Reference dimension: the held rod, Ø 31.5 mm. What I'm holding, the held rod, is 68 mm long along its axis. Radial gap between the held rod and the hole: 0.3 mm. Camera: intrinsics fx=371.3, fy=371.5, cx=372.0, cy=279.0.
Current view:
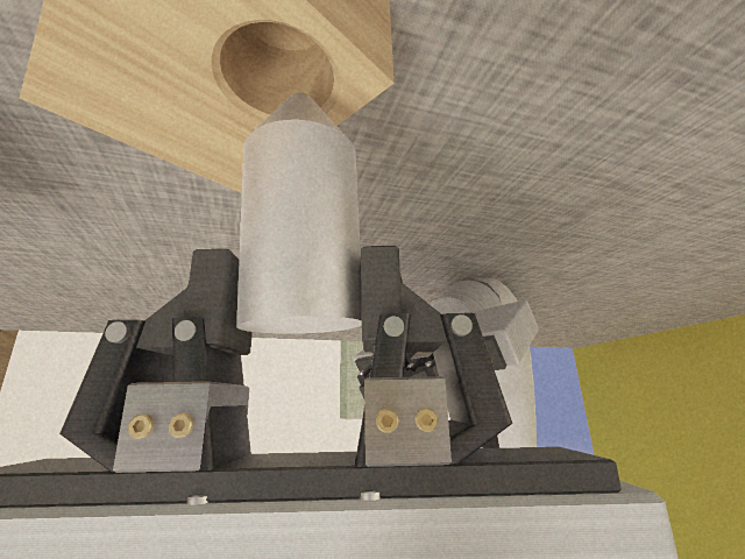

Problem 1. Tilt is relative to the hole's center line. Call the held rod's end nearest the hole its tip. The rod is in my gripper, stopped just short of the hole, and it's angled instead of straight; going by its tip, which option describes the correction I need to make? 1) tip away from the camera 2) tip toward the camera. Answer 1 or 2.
1

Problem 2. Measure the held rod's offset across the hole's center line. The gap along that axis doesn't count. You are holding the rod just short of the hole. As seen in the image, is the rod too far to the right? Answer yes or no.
Yes

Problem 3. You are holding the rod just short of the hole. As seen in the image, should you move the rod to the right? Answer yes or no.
No

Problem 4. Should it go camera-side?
Yes.

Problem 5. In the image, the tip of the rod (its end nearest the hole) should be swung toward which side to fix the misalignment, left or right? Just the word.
right

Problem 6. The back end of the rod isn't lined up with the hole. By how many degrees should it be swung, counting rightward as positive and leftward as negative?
-3°
